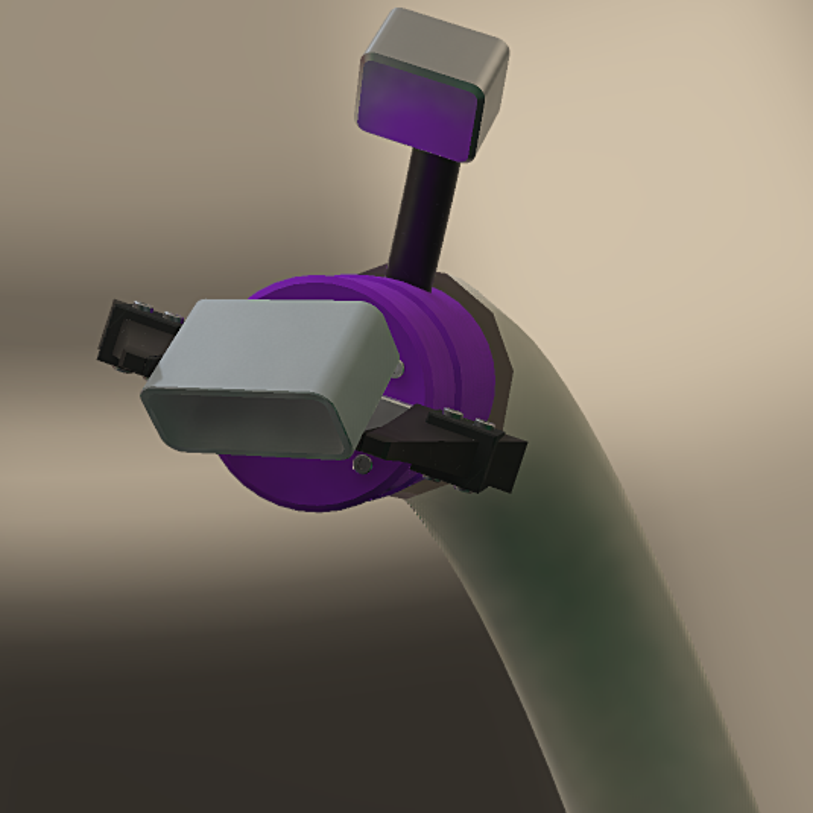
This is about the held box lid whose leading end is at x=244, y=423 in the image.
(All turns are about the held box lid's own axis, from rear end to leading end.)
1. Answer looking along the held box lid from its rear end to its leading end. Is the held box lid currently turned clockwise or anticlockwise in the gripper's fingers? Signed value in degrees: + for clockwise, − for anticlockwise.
24
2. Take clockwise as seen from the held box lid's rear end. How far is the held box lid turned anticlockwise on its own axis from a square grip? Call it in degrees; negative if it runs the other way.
-24
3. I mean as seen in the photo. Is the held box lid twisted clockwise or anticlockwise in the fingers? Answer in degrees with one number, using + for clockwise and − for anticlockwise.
-24
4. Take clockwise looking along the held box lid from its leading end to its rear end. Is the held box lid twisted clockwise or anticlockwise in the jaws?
Anticlockwise
